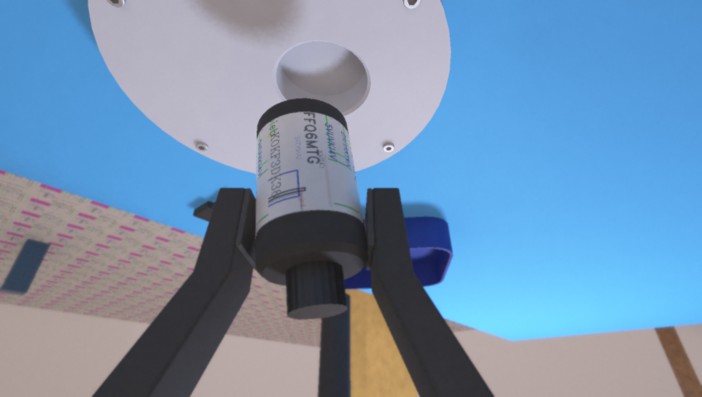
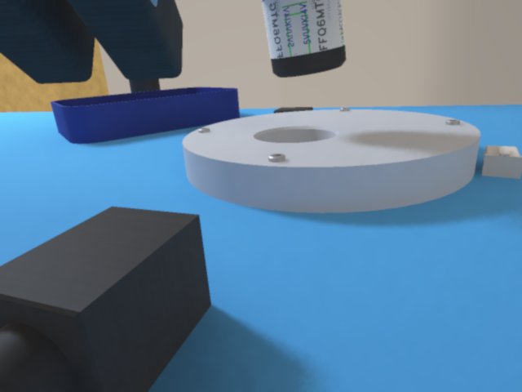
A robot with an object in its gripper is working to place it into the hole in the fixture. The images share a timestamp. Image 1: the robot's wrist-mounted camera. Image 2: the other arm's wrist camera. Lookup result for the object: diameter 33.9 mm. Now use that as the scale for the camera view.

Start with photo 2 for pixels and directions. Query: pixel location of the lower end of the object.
[309, 70]
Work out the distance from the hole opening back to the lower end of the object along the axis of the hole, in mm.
29.2
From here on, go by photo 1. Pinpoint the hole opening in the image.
[322, 84]
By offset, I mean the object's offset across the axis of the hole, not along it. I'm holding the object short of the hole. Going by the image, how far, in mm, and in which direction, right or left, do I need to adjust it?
6.3 mm, right
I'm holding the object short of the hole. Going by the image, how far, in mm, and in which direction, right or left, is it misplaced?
6.3 mm, left
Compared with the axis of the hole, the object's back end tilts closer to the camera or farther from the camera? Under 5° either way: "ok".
ok
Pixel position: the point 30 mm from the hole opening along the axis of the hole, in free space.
[318, 137]
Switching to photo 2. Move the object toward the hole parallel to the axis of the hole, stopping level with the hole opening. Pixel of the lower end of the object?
[310, 133]
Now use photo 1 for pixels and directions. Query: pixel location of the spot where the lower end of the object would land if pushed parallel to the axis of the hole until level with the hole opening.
[307, 76]
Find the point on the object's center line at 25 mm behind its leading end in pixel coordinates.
[307, 182]
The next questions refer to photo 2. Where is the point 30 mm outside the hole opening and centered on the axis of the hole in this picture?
[294, 69]
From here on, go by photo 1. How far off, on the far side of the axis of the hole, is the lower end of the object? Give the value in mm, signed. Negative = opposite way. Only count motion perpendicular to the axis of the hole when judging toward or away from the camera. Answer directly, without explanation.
-3.1
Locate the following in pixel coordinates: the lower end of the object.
[302, 128]
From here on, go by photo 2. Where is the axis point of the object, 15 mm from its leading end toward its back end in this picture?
[305, 35]
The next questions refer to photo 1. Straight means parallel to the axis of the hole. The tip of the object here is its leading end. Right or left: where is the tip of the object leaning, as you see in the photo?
left
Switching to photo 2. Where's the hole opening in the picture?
[295, 133]
